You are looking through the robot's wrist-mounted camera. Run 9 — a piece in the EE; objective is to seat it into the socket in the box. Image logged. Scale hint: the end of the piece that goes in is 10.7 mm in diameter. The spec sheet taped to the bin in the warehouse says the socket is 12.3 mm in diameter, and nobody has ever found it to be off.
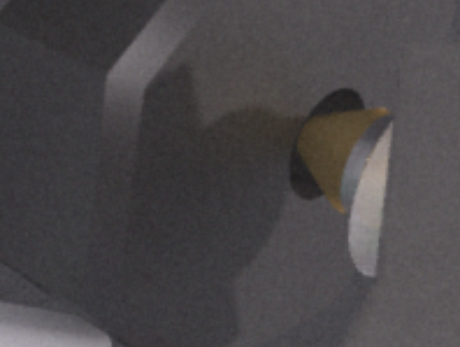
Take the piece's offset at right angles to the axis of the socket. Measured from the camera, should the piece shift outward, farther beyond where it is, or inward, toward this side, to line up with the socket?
Outward
